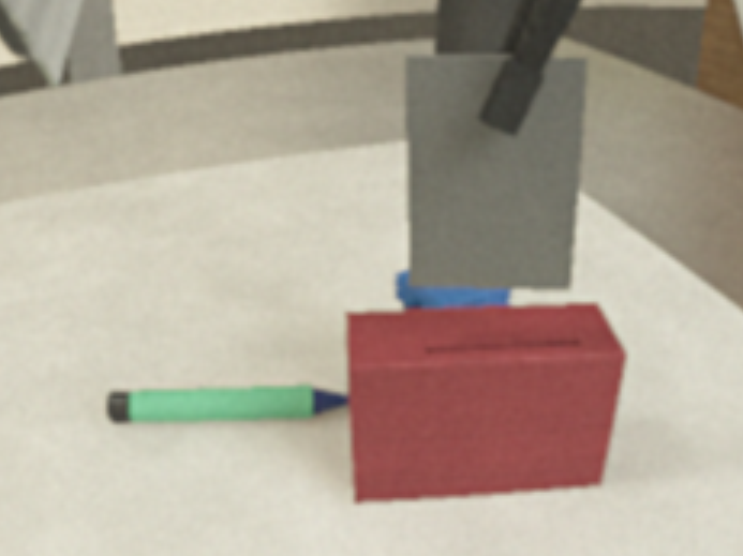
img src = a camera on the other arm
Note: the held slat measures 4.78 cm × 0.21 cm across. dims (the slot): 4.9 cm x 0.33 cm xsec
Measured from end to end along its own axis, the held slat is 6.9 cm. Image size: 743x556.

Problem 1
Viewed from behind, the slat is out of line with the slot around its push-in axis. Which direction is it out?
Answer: Clockwise
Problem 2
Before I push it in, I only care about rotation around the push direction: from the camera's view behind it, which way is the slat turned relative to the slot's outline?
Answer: Clockwise
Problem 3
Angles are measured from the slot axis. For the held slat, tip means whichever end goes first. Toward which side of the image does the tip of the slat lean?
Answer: Right
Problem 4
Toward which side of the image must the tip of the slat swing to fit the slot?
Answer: Left
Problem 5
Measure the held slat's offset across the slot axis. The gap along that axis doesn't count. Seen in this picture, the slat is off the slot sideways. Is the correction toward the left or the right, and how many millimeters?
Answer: Toward the right, 5.5 mm
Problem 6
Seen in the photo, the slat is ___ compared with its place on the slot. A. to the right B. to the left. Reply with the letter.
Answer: B
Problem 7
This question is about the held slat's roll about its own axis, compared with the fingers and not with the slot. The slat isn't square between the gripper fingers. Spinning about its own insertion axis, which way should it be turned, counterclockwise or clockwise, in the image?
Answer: counterclockwise
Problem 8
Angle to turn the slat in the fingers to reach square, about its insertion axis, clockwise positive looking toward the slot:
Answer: -11°
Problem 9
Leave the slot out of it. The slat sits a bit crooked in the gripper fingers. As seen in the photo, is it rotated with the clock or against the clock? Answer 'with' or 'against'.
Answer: with
